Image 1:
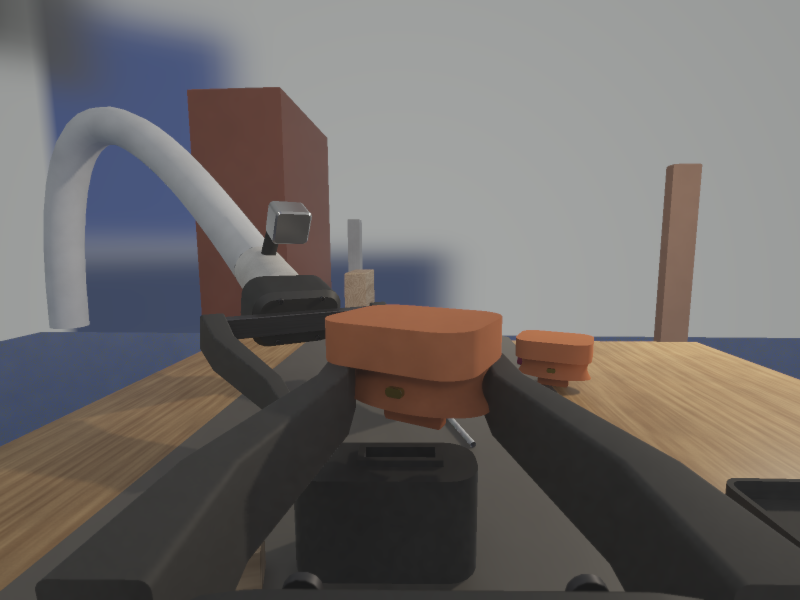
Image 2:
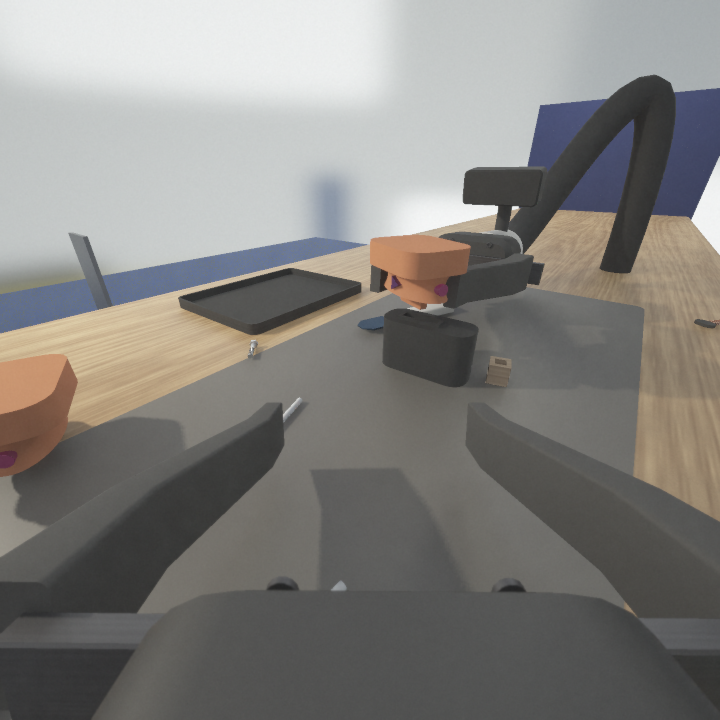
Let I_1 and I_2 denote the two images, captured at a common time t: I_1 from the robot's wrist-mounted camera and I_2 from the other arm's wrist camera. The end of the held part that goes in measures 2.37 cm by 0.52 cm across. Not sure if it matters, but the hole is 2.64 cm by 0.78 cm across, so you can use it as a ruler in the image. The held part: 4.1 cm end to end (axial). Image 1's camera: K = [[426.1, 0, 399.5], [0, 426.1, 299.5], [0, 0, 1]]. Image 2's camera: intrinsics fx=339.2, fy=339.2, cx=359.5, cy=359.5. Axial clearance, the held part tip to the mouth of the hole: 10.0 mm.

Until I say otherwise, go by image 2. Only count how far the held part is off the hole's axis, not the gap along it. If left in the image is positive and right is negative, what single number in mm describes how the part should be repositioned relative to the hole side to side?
-7 mm
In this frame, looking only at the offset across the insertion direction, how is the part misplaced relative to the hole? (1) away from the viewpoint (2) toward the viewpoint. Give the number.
2
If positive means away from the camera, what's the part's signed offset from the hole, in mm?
-2 mm
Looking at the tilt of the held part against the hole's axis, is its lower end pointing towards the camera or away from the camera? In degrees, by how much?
0 deg
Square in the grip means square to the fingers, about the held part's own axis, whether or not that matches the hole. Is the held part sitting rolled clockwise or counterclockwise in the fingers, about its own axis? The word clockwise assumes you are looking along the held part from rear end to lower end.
clockwise
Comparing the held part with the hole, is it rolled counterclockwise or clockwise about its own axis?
clockwise
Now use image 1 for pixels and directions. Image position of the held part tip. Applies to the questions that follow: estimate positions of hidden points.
(414, 421)
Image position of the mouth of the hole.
(400, 451)
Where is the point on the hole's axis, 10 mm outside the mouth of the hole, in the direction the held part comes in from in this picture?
(400, 426)
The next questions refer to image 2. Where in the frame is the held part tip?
(413, 304)
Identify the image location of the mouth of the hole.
(421, 317)
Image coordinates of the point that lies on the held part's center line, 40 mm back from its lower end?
(418, 243)
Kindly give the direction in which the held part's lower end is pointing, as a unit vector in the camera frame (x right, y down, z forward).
[0.00, 0.88, 0.48]
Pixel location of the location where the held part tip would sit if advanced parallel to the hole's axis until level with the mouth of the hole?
(411, 317)
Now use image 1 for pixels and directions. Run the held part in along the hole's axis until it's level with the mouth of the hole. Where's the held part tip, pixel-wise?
(414, 446)
